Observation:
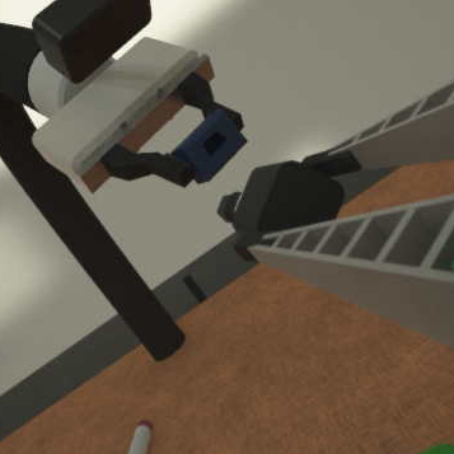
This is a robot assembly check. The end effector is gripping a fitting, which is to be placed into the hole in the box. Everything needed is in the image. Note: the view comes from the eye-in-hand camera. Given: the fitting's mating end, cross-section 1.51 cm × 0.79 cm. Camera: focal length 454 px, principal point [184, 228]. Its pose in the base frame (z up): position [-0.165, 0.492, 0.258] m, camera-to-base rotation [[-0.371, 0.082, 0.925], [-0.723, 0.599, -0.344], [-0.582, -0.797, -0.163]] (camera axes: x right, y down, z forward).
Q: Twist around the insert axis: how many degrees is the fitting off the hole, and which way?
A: 23°, counterclockwise
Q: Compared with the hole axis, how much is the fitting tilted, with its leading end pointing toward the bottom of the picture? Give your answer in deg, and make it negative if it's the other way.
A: -1
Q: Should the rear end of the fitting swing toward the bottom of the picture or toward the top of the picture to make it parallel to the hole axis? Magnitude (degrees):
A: 1° up
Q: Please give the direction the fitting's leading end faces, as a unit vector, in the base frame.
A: [0.98, -0.22, 0.01]
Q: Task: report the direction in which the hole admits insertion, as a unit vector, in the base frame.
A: [1.00, -0.06, 0.04]
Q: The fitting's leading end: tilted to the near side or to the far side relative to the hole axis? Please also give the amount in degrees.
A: 9° to the far side
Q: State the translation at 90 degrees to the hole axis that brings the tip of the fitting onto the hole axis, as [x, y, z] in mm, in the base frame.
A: [-2.6, -22.3, 28.5]
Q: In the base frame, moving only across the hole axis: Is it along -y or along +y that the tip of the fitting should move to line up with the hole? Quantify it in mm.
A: 22.3 mm -y
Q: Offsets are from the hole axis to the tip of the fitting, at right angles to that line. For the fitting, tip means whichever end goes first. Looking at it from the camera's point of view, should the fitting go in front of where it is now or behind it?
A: behind
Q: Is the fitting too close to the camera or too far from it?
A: Too close
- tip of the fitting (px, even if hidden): [226, 206]
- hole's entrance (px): [214, 143]
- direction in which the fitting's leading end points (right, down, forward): [-0.21, -0.06, 0.98]
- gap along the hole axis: 15.9 mm
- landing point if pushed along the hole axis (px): [213, 208]
